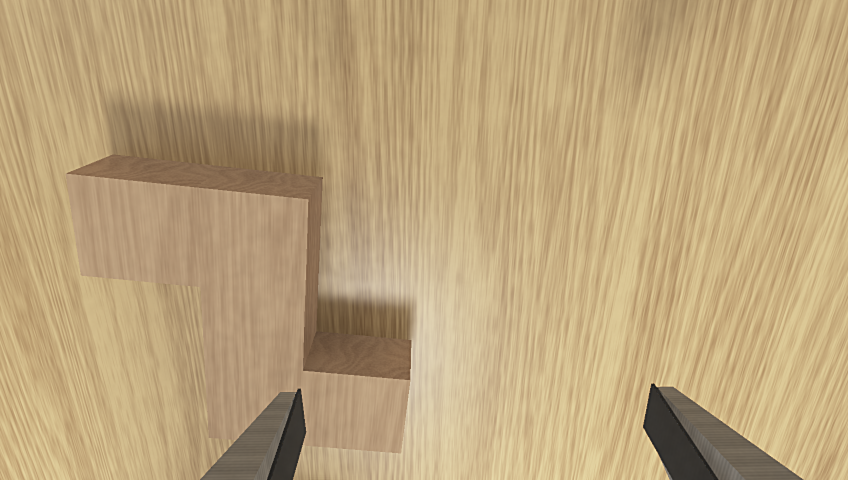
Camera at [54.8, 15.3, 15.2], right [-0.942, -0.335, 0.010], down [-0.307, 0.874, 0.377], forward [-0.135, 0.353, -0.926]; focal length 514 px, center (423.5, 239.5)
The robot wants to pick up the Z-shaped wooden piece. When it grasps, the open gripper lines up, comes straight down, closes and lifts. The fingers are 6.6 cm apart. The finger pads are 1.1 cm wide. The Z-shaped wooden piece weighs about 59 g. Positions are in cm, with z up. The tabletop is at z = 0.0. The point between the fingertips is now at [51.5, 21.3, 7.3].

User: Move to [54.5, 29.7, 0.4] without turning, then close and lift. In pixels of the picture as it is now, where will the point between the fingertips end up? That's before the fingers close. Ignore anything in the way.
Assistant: [295, 431]

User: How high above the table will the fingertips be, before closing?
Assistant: 0.4 cm

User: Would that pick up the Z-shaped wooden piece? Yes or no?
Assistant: No

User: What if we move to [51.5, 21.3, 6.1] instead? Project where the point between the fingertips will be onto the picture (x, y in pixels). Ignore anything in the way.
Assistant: [469, 368]

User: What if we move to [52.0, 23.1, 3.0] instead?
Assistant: [420, 347]

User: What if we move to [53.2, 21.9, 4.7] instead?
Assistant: [390, 332]
